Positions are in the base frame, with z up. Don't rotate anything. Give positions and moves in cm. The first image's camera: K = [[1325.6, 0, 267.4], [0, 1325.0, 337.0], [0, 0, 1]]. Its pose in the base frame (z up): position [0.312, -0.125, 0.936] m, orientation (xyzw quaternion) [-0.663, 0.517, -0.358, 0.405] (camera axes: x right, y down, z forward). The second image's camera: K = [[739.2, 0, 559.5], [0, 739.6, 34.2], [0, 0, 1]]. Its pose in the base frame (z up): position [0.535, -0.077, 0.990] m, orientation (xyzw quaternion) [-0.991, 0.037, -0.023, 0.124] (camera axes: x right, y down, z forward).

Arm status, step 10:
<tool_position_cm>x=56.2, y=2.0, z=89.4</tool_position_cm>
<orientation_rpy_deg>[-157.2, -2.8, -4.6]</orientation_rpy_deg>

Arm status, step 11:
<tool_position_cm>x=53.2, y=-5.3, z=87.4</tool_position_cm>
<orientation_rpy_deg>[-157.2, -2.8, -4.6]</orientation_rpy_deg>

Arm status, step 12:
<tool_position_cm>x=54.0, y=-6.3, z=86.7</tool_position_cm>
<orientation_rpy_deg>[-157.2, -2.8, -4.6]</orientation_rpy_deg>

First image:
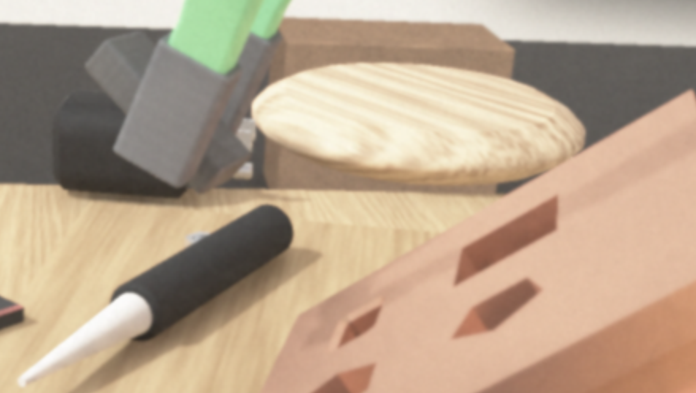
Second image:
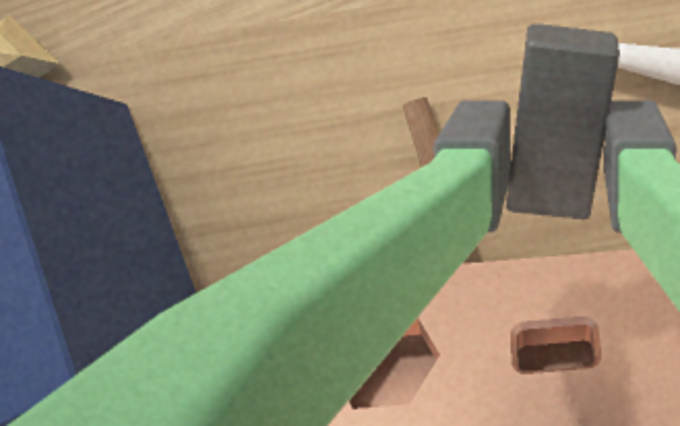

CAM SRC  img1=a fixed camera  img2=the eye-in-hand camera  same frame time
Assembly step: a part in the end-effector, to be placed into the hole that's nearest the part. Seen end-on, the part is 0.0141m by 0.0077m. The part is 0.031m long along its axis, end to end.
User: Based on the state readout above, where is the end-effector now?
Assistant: x=54.0, y=-6.3, z=86.7

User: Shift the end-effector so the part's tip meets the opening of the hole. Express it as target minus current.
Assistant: x=0.0, y=-2.6, z=-2.6

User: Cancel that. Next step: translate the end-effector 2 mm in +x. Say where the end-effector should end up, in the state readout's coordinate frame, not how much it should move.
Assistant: x=54.2, y=-6.3, z=86.7

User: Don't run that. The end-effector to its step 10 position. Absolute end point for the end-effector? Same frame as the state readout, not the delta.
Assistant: x=56.2, y=2.0, z=89.4
